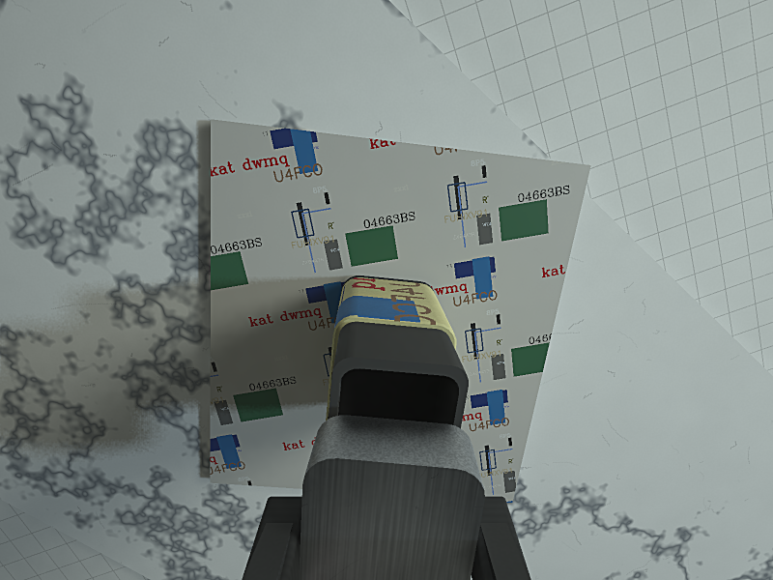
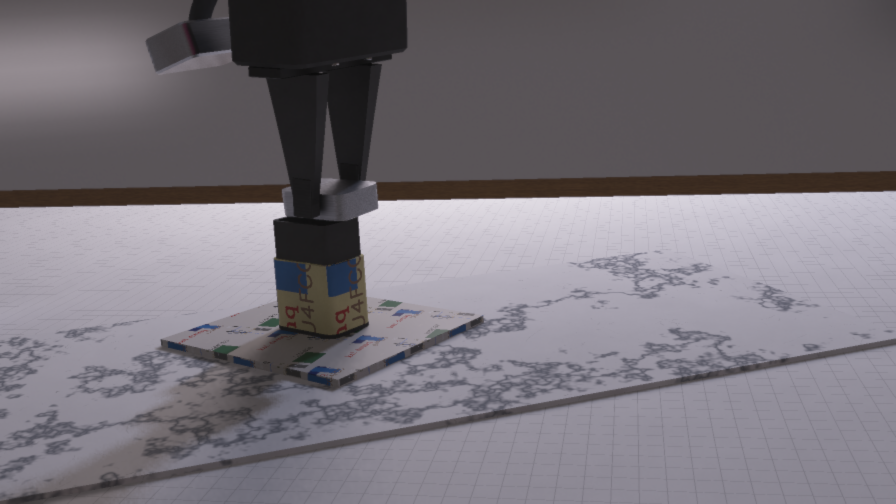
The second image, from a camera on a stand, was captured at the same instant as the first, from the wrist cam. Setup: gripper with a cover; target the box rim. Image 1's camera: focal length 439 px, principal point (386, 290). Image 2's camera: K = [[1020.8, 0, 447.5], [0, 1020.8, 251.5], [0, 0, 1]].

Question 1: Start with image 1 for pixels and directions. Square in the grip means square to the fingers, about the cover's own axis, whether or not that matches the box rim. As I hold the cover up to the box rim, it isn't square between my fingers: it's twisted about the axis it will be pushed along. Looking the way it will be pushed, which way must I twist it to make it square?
Counterclockwise
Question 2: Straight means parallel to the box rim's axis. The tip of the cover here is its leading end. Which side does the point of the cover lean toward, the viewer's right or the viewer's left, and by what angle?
The viewer's right, 4°
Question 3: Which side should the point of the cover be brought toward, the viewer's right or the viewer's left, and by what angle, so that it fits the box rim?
The viewer's left, 4°
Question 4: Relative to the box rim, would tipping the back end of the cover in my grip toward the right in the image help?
Yes
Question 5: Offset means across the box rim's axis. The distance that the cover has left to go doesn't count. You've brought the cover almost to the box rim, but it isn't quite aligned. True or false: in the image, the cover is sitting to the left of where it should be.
True
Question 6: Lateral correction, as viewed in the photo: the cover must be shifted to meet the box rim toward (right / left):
Right
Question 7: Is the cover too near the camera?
No
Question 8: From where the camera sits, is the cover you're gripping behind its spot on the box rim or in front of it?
Behind
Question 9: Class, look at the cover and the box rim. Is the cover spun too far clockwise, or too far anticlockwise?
anticlockwise
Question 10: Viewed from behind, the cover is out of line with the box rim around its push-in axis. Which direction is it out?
Counterclockwise
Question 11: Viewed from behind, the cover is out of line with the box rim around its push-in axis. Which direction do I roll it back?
Clockwise
